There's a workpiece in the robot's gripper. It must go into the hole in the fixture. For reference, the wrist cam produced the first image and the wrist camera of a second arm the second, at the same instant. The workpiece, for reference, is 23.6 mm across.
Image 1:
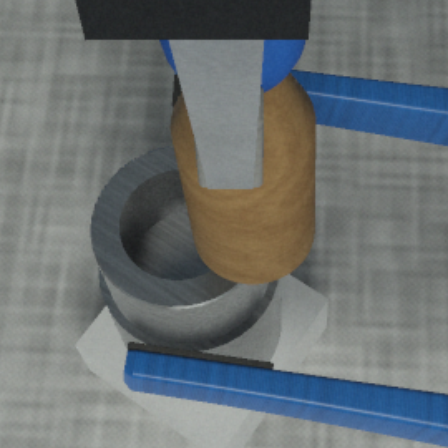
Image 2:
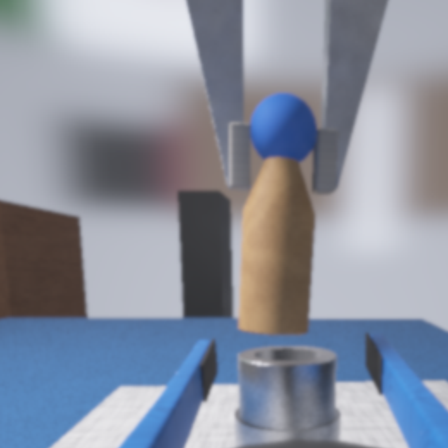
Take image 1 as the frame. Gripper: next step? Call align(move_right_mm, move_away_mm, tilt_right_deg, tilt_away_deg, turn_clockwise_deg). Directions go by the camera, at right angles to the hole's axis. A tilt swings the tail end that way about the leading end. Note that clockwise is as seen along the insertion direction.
align(-14.4, 9.0, 0, -4, 0)
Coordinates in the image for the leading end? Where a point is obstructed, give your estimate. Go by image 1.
(254, 229)
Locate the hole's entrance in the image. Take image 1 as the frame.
(179, 223)
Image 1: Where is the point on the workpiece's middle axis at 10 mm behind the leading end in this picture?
(251, 204)
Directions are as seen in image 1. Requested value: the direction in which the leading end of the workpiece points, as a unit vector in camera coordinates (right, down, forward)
[0.05, 0.49, 0.87]
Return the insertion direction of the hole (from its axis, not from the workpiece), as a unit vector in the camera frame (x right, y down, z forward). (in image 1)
[0.03, 0.44, 0.90]
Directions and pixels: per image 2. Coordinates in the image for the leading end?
(273, 330)
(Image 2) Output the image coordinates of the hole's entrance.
(287, 354)
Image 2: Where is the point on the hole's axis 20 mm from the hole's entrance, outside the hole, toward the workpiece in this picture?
(287, 300)
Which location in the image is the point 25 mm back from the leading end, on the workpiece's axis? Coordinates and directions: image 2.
(277, 254)
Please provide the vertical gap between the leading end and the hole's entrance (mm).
11.3
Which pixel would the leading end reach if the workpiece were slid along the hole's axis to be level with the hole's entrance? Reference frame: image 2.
(273, 363)
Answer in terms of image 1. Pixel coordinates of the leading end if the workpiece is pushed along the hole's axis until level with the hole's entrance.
(255, 251)
